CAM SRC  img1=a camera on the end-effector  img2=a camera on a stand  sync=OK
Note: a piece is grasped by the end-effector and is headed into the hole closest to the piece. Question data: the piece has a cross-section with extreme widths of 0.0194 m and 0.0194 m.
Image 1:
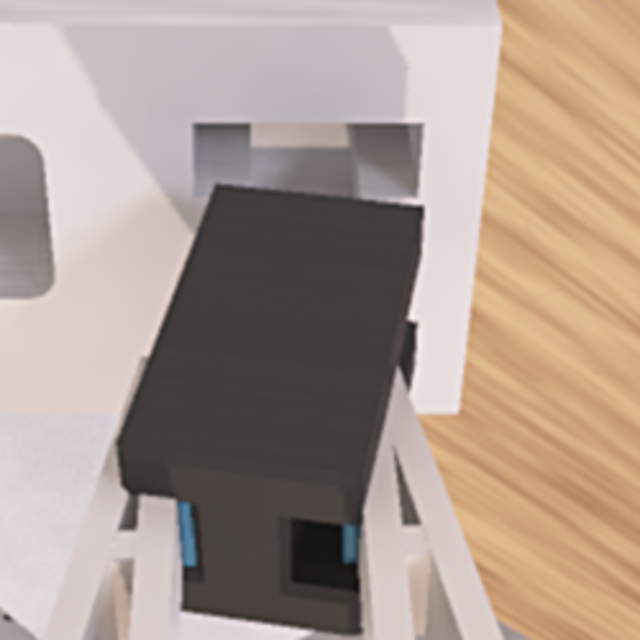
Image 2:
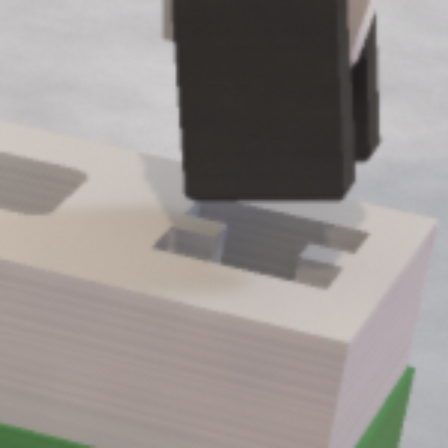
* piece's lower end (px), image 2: [283, 176]
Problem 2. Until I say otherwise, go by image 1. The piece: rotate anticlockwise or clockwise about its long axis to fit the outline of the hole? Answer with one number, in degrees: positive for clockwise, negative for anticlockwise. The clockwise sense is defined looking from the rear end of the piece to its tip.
+1
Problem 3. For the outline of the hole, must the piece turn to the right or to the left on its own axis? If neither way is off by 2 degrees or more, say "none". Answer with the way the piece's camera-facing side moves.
none
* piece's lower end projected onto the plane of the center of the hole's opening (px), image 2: [271, 242]
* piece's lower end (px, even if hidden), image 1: [320, 272]
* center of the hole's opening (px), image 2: [262, 240]
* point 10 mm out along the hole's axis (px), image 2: [276, 163]
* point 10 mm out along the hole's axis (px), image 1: [308, 279]
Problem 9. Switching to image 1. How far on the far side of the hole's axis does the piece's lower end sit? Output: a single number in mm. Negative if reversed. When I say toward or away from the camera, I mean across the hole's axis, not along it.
0
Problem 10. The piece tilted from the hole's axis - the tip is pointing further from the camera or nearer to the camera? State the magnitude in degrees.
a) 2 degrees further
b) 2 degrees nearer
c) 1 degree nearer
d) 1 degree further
b
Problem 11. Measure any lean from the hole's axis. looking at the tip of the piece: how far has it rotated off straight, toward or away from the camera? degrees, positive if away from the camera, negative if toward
-2°
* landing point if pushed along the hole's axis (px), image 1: [317, 220]
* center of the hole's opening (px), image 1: [305, 220]
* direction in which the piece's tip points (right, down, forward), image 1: [0.20, -0.69, 0.70]
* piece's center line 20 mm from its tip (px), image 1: [279, 414]
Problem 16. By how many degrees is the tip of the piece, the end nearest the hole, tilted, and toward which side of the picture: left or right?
12° to the right
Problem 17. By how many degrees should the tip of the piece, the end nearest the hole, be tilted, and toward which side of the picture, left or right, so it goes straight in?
12° to the left
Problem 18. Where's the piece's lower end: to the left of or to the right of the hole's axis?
right
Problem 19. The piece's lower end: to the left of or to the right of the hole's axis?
right
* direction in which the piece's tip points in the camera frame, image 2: [0.13, 0.87, 0.48]
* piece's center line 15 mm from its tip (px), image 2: [277, 55]
